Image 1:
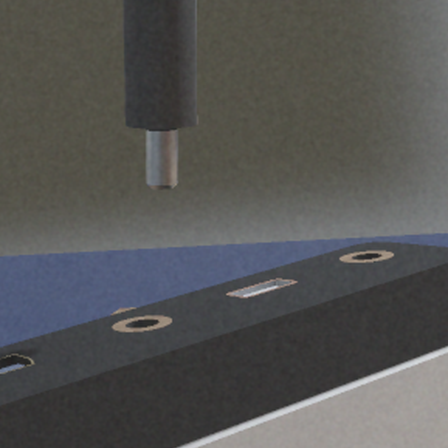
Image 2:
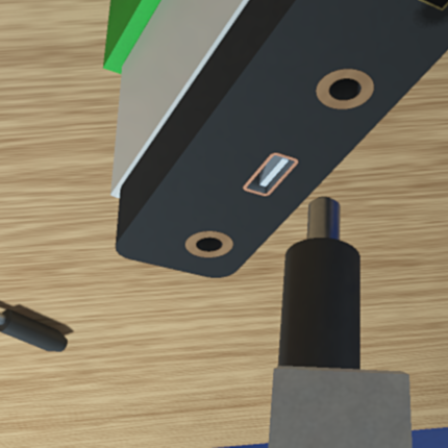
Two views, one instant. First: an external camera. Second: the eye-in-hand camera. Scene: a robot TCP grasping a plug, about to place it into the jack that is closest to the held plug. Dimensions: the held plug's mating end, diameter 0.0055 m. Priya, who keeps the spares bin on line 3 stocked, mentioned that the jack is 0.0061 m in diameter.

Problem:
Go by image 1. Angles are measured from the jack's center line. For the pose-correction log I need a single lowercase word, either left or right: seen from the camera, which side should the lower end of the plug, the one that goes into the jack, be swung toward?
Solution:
right

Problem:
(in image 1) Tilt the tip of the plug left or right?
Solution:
Right

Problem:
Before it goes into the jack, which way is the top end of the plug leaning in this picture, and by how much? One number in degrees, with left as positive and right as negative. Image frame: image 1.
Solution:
-5.9°

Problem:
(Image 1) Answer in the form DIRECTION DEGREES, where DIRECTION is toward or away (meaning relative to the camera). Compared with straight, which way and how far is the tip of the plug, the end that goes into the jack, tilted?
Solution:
away 2.2

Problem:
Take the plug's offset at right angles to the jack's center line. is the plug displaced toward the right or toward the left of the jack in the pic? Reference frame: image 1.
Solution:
toward the right
